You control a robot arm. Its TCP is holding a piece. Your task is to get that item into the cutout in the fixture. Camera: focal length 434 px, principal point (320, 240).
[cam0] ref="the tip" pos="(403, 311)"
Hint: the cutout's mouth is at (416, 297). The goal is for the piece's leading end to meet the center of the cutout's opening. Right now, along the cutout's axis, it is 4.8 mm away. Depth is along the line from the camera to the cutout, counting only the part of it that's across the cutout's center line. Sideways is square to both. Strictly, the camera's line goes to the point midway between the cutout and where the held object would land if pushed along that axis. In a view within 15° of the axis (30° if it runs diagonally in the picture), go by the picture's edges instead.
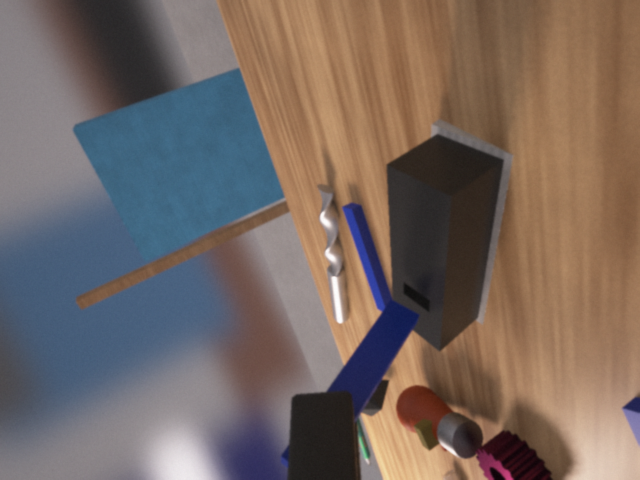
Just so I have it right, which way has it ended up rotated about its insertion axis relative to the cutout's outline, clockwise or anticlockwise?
Clockwise

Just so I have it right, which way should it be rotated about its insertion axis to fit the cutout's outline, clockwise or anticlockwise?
Anticlockwise

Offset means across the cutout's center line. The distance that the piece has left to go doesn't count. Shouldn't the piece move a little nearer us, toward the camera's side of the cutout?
Yes

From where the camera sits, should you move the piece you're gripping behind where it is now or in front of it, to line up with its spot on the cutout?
In front

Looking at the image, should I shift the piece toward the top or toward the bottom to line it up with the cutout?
Shift it toward the top of the image.

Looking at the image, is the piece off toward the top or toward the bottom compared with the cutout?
It's off toward the bottom of the image.

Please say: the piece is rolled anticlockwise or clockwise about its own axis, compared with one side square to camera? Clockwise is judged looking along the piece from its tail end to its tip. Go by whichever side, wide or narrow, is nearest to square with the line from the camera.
anticlockwise

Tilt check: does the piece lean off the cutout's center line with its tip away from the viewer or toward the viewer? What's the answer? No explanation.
away

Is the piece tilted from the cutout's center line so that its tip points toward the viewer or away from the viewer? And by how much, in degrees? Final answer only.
away, 12.1°

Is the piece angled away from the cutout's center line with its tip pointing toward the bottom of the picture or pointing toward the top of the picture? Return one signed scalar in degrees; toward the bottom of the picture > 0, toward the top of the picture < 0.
-13.8

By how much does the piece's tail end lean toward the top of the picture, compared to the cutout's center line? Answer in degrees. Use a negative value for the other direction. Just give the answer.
-13.8

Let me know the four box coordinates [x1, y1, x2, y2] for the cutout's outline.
[403, 281, 429, 312]

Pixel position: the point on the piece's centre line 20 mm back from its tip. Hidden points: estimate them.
(374, 356)

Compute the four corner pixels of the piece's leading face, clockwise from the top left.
(391, 299), (419, 314), (416, 323), (388, 308)

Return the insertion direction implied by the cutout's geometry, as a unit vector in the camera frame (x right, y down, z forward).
[0.78, -0.50, 0.38]

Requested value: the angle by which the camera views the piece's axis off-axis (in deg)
53.4°

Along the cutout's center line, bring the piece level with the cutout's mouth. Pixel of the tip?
(413, 303)

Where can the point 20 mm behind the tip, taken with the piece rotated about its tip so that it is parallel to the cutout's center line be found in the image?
(358, 347)
